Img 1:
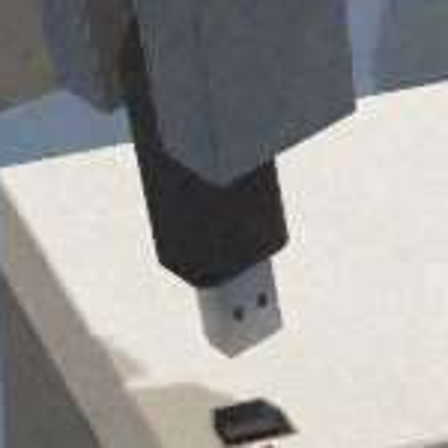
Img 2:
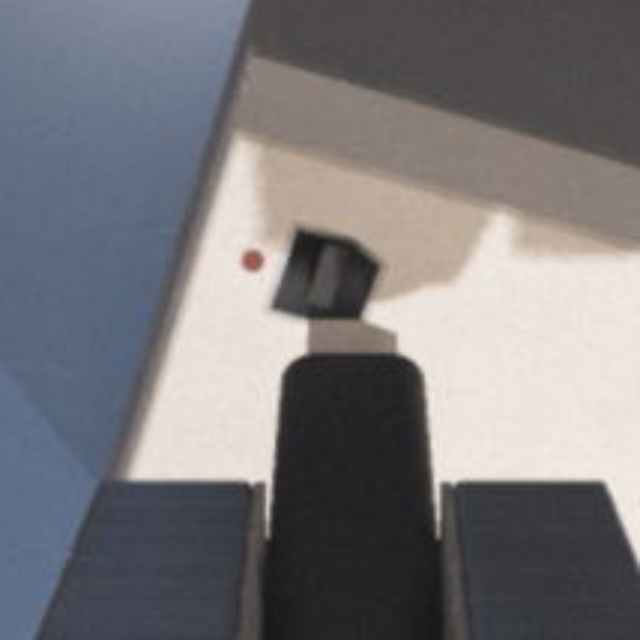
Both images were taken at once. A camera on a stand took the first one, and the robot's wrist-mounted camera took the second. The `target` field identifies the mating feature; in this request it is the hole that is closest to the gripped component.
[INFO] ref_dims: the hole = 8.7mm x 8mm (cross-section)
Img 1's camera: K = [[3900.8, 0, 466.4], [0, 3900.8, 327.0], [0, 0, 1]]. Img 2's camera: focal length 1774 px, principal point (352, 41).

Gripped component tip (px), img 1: (239, 332)
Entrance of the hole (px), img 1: (248, 422)
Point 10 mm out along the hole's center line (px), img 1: (247, 353)
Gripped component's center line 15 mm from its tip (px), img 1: (220, 232)
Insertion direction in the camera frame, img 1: [-0.02, 0.83, 0.56]
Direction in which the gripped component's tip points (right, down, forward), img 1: [0.12, 0.79, 0.60]
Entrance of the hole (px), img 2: (327, 281)
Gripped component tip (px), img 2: (352, 362)
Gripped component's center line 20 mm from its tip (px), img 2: (352, 488)
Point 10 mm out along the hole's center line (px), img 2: (320, 345)
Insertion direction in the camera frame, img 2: [0.04, -0.41, 0.91]
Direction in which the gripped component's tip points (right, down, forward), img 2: [0.00, -0.28, 0.96]
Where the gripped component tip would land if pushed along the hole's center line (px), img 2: (357, 289)
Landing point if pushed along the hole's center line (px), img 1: (240, 409)
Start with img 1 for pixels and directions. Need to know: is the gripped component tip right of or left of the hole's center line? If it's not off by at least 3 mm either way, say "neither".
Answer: neither
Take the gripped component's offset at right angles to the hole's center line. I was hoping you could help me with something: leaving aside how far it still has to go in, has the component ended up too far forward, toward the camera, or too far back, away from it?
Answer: back
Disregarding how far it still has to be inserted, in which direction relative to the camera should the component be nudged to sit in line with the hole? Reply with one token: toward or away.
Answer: toward
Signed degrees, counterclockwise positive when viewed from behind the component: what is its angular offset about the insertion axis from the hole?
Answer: +17
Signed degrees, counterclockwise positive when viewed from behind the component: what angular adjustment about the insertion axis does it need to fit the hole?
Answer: -17
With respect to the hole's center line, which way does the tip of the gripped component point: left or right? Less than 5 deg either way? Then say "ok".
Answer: Right
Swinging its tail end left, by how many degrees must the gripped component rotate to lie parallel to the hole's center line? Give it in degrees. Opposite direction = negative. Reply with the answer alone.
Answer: -8
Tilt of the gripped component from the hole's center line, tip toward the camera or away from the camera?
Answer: Away
